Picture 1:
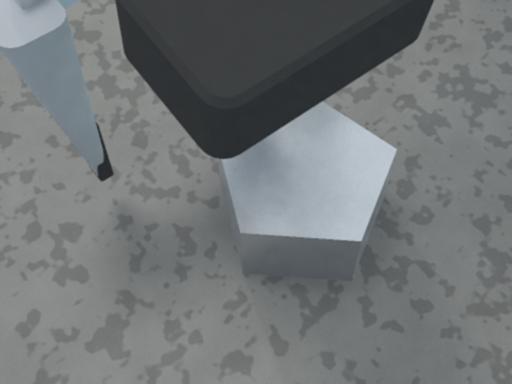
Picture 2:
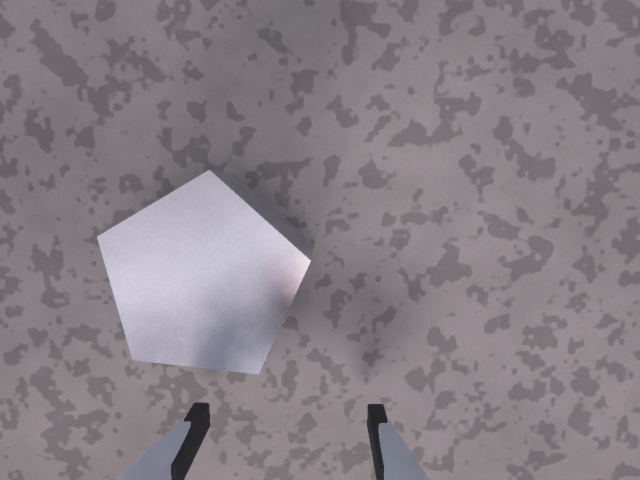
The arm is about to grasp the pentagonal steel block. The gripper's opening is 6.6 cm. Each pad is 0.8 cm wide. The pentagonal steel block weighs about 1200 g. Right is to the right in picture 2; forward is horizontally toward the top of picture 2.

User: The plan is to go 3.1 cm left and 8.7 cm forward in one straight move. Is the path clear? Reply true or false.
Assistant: false
